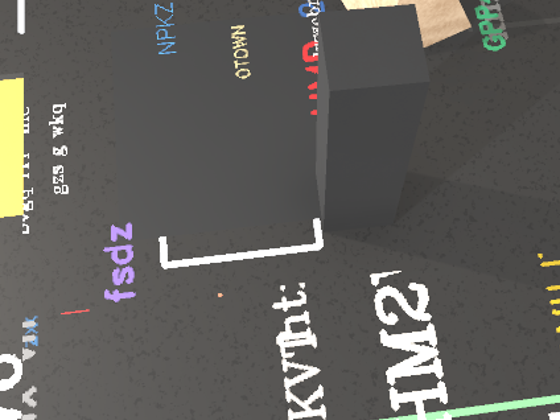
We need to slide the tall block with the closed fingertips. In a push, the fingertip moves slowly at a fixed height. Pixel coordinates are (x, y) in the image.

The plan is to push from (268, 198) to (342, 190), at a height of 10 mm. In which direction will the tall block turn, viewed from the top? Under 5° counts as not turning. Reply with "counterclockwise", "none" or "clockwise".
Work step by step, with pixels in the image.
In the image, it goes mostly right.
The center of mass is at (361, 136). Projected to the push's height, it's at (354, 190).
The push's line passes through the center of mass.
Pushing right, through the center of mass, slides it with almost no turn.
Answer: none
